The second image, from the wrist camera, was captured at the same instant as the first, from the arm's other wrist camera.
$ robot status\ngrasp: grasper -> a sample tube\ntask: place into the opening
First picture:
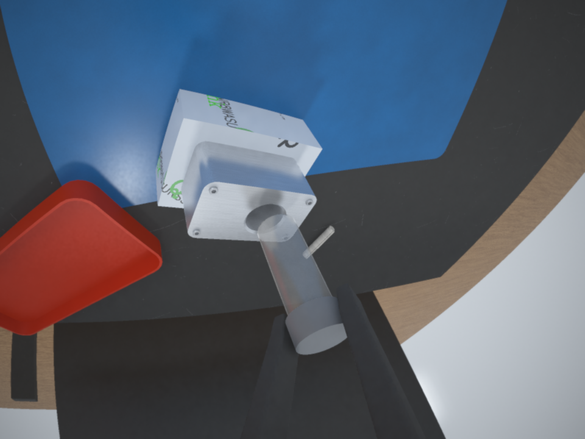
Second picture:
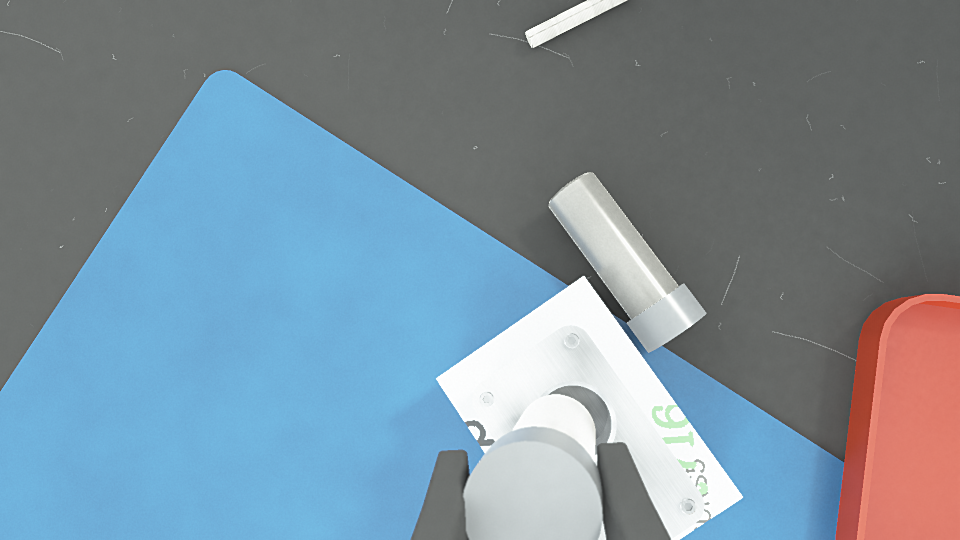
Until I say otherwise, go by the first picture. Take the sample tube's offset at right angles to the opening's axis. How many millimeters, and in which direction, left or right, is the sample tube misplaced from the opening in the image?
4.3 mm, right
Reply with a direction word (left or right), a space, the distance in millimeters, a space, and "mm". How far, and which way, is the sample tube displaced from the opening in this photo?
right 4.3 mm
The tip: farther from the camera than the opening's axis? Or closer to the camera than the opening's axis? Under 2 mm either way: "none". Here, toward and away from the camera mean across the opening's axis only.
closer
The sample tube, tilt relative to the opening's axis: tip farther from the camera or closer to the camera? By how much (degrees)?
5 deg farther
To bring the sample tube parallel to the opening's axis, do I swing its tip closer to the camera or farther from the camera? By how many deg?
5 deg closer
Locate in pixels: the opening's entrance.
[265, 219]
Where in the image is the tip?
[276, 227]
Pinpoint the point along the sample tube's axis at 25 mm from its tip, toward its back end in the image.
[290, 260]
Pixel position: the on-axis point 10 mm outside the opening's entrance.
[270, 232]
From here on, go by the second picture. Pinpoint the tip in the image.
[557, 432]
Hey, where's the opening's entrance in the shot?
[573, 423]
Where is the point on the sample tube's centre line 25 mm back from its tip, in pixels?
[550, 452]
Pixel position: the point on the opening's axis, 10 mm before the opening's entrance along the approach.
[573, 427]
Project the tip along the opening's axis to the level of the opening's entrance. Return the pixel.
[558, 428]
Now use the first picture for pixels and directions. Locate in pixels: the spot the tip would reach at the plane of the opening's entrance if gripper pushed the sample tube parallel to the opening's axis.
[270, 214]
